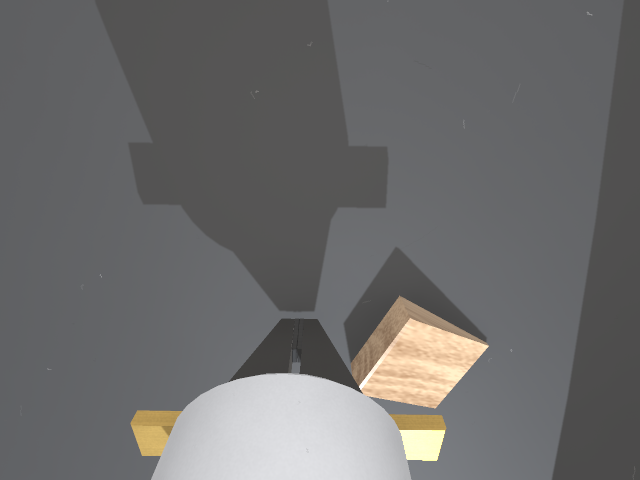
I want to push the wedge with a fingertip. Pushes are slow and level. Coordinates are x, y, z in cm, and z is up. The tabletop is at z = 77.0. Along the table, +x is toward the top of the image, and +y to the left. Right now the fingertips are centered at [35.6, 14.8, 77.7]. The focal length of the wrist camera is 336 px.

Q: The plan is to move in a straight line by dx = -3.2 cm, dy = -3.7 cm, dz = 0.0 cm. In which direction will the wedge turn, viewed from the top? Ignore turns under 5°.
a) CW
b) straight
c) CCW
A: c

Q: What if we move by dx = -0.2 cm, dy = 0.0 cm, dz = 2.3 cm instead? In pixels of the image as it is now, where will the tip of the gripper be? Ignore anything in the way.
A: [296, 354]
